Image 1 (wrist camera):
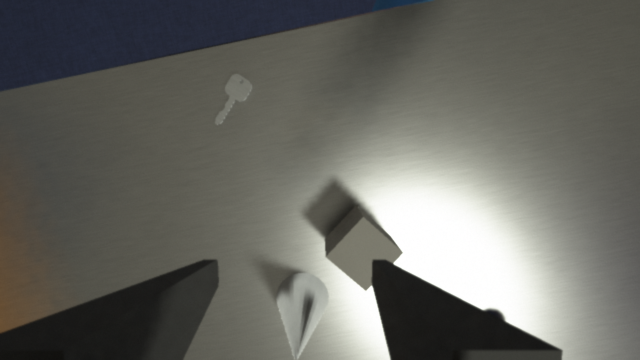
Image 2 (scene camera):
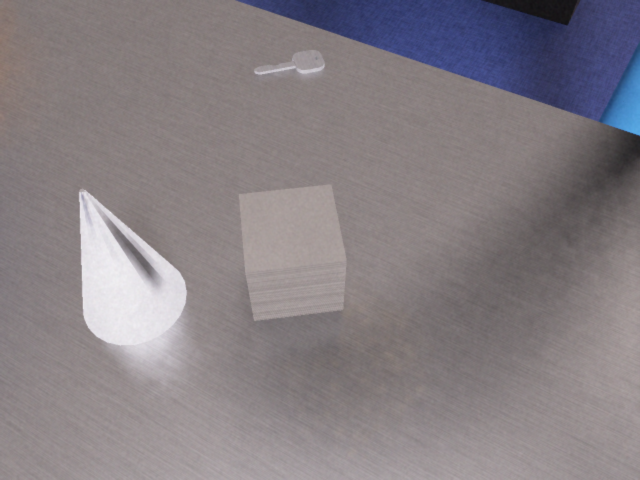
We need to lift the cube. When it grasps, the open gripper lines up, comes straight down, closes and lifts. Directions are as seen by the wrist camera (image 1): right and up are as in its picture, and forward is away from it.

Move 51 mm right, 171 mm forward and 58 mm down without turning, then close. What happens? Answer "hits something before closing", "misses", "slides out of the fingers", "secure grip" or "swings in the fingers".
slides out of the fingers
